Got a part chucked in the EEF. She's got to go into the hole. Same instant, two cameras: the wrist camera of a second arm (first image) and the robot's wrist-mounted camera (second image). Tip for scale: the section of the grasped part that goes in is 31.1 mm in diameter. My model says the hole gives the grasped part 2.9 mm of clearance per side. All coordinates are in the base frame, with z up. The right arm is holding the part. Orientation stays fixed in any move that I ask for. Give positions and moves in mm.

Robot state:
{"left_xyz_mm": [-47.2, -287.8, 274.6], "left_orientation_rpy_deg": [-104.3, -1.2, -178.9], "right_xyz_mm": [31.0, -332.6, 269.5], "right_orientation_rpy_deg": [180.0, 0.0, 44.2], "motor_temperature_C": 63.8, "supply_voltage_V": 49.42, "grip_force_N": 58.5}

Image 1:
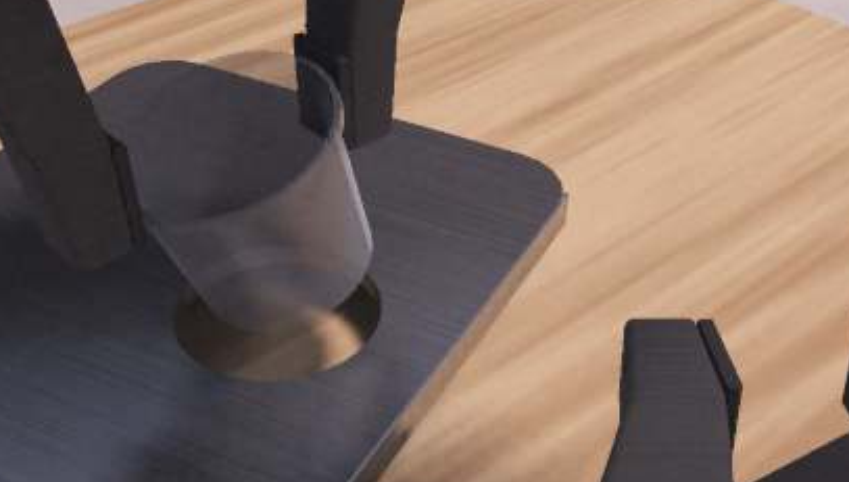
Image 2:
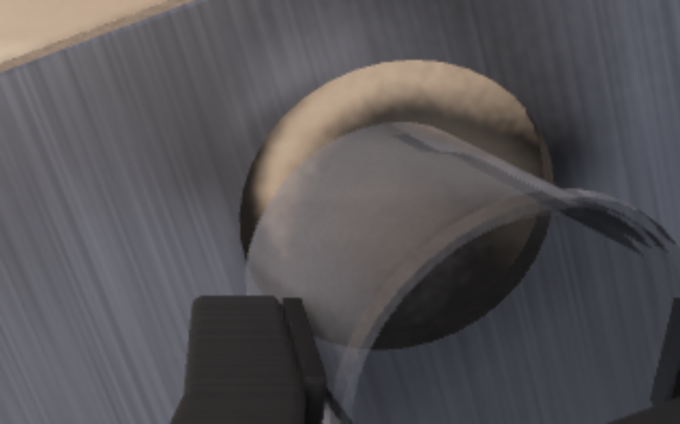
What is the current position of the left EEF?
[-47.2, -287.8, 274.6]
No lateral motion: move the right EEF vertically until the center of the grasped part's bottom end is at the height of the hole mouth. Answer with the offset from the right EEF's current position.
[0.0, 0.0, -7.6]
